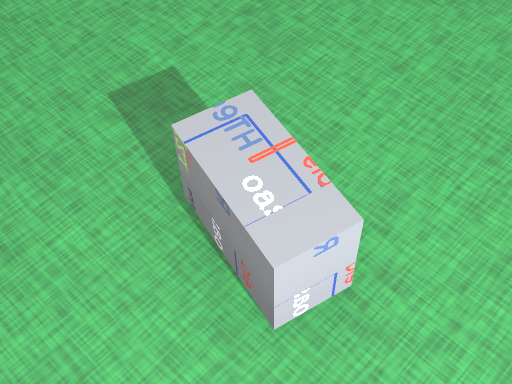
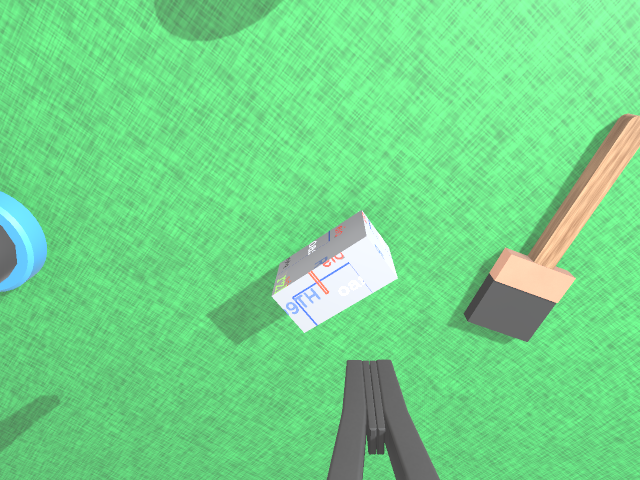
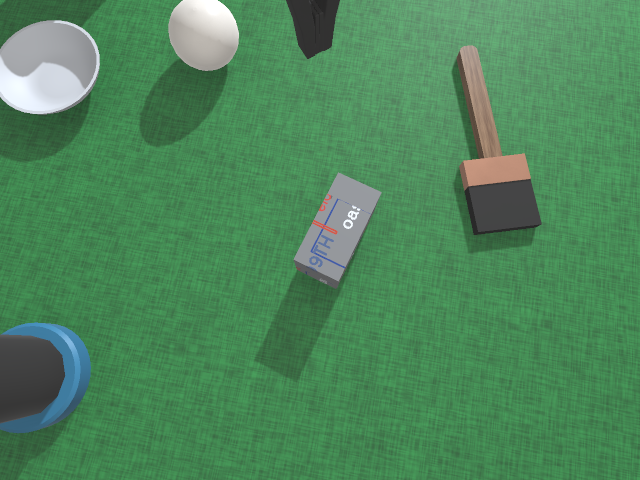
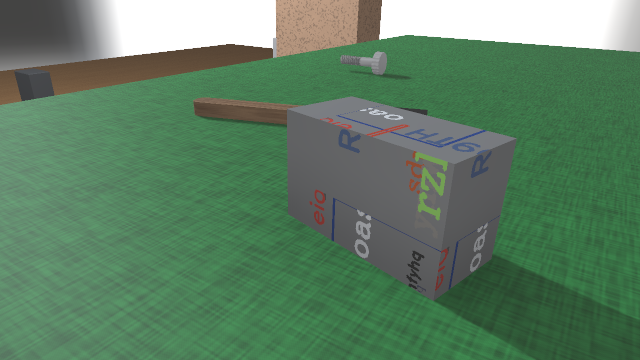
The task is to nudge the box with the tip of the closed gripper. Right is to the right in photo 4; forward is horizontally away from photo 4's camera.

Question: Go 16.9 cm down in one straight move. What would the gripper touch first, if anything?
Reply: Nothing
